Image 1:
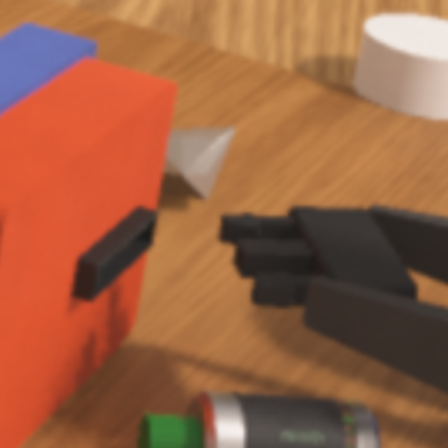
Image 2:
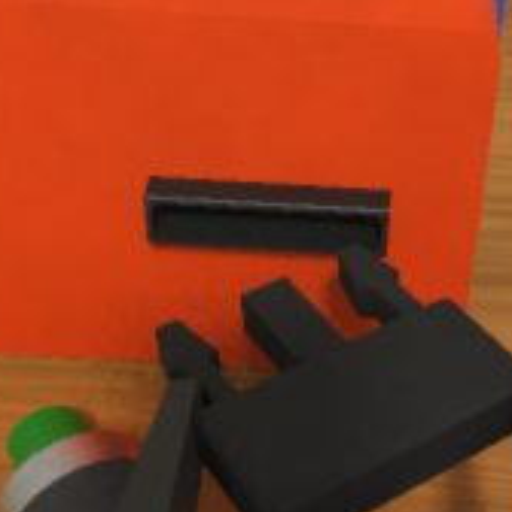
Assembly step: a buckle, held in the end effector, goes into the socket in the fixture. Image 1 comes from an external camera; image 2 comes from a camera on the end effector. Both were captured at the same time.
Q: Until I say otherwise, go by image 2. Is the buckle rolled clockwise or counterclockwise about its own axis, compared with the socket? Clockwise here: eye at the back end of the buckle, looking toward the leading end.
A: counterclockwise

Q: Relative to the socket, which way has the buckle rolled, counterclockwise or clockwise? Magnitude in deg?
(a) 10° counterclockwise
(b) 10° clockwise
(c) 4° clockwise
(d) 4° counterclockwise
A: d

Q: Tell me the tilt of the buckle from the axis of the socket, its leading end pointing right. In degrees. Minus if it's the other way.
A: -34

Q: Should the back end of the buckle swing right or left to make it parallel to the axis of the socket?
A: left

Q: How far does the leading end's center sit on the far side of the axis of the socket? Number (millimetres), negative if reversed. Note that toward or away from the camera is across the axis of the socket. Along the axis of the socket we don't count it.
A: -8.0

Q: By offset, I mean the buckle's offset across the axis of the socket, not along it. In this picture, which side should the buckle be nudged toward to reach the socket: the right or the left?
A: It should be nudged toward the left.

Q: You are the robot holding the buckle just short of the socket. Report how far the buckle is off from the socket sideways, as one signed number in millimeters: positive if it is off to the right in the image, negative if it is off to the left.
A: +0.9 mm

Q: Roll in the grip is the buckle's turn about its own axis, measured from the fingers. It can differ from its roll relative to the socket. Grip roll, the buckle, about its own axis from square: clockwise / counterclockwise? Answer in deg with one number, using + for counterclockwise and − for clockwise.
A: 0
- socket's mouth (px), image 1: (126, 256)
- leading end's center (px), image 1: (237, 258)
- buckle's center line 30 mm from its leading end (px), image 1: (355, 260)
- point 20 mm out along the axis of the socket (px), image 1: (201, 280)
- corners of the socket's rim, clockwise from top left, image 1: (100, 268), (156, 217), (152, 244), (95, 296)
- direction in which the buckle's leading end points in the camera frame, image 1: [-0.99, -0.03, -0.11]
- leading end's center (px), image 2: (262, 301)
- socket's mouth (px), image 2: (267, 228)
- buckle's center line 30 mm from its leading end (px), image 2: (376, 425)
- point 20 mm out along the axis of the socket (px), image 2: (255, 307)
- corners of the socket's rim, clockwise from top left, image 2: (151, 203), (382, 216), (379, 252), (154, 239)
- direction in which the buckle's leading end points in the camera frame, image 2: [-0.57, -0.51, 0.64]
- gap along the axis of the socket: 27.4 mm
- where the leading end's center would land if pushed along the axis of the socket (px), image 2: (278, 192)
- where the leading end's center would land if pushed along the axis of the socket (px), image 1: (134, 226)

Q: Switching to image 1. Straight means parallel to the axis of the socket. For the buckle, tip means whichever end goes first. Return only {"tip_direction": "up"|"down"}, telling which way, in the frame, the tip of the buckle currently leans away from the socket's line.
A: {"tip_direction": "down"}

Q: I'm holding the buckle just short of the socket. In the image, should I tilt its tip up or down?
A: Up

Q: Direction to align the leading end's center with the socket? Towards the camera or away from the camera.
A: away

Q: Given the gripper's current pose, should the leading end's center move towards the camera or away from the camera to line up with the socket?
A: away
